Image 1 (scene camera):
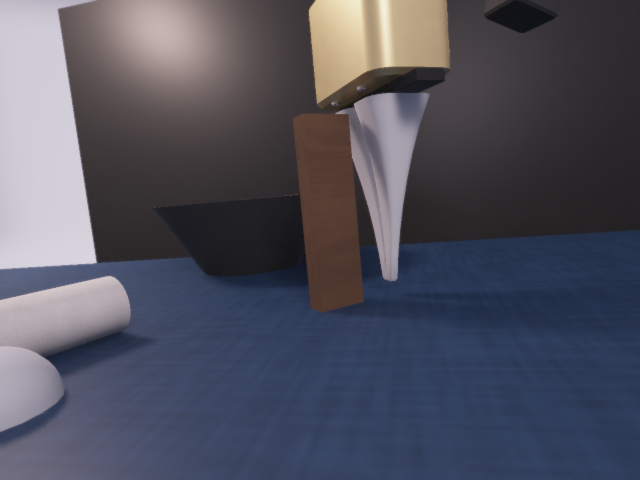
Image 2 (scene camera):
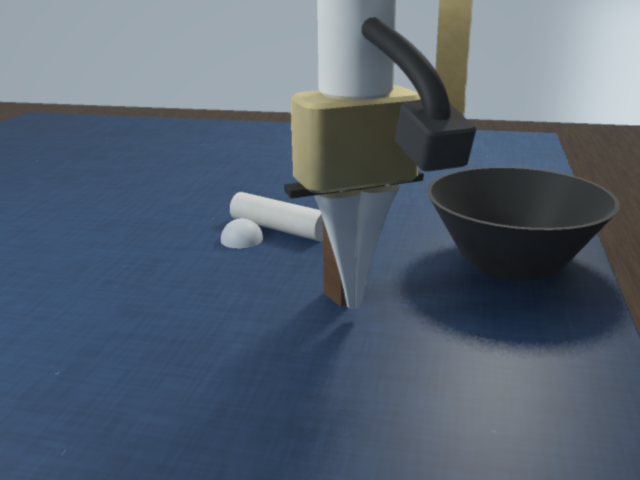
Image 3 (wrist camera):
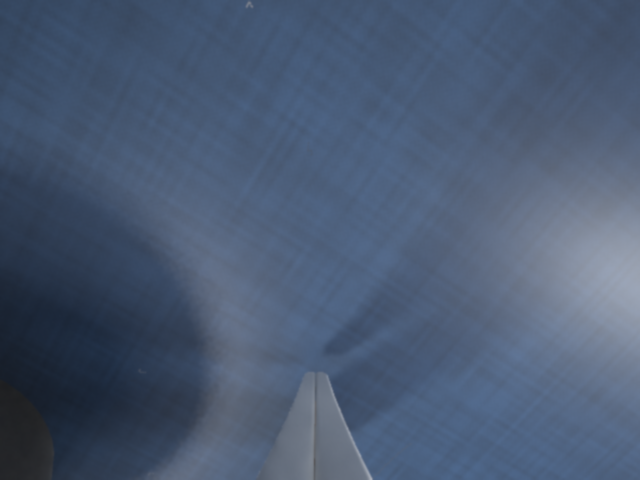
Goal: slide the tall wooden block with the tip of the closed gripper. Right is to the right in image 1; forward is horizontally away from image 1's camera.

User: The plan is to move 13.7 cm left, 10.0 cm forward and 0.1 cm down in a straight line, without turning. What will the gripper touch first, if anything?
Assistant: The tall wooden block
